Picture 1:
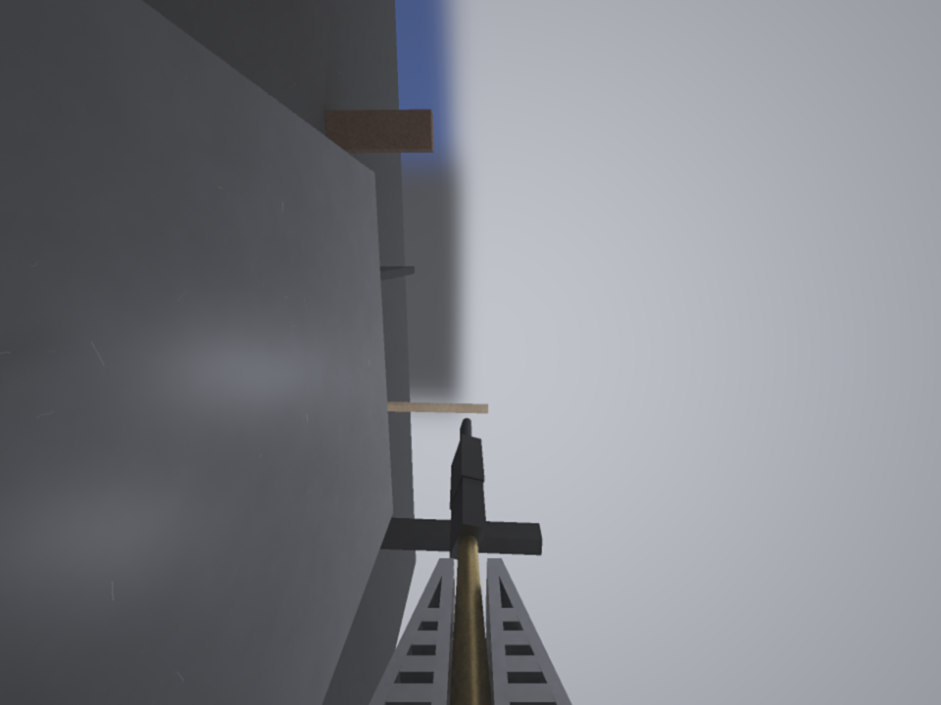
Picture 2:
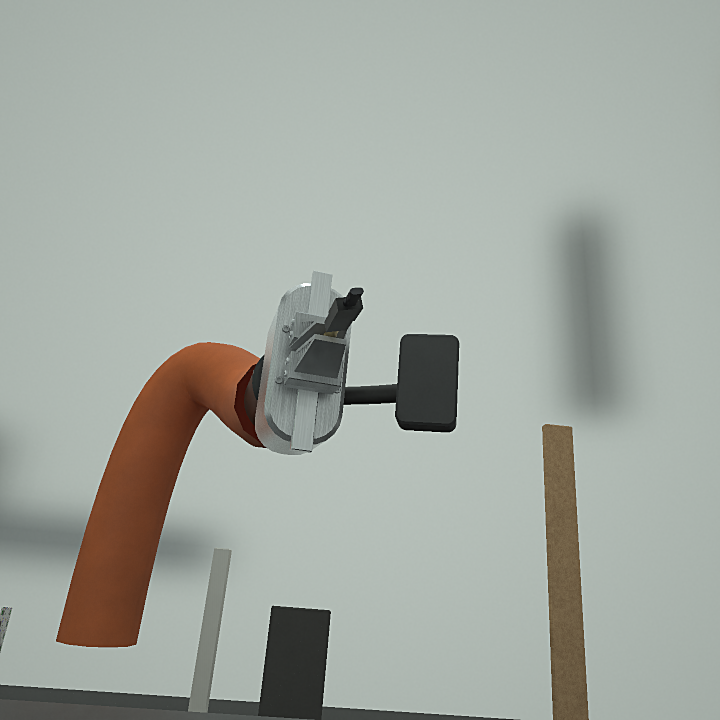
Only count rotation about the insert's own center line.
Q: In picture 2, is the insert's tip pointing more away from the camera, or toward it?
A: toward
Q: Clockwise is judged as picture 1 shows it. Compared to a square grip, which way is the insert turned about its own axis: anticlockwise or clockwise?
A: clockwise
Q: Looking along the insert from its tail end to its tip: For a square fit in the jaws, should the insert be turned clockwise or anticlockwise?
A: anticlockwise
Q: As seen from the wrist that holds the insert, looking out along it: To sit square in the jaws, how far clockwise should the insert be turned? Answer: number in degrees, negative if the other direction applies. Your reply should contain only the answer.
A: -17
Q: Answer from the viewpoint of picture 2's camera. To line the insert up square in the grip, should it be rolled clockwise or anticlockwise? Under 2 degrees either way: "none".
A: clockwise
